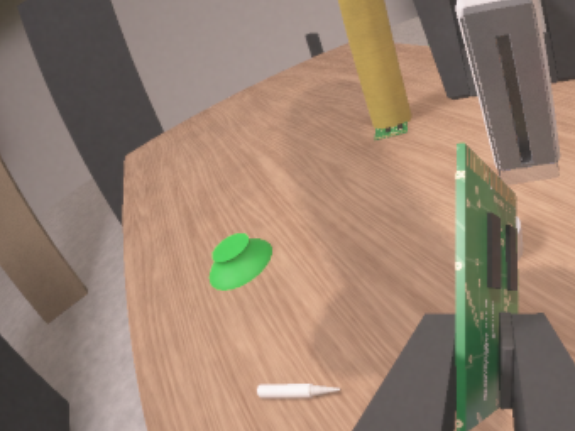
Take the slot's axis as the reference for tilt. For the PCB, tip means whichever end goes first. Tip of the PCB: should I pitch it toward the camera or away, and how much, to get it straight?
Away, 34°

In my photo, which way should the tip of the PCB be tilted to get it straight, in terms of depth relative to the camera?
Away from the camera

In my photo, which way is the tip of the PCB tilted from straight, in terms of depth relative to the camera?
Toward the camera

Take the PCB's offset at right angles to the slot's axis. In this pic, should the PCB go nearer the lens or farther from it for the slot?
Nearer

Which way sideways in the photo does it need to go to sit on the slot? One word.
right

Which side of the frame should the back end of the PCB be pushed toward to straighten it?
Right

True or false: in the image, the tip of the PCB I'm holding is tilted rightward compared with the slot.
True
